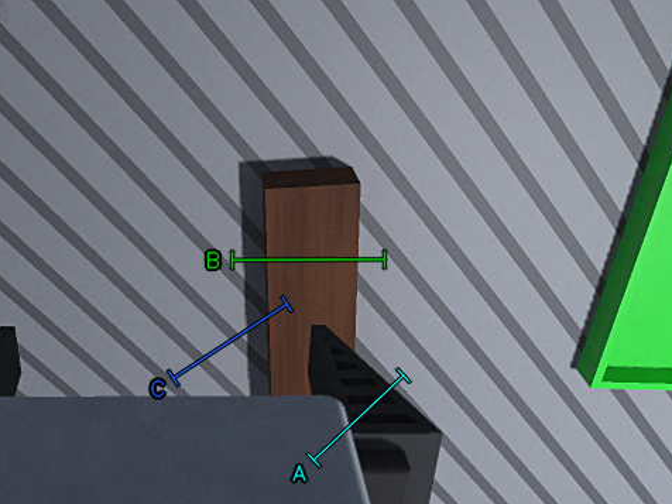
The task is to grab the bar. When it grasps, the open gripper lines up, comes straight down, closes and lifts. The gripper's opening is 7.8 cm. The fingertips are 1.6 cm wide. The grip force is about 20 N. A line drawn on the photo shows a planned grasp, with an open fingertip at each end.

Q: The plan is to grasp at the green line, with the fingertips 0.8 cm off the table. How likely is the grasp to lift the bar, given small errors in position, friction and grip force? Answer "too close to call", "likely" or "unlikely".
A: likely
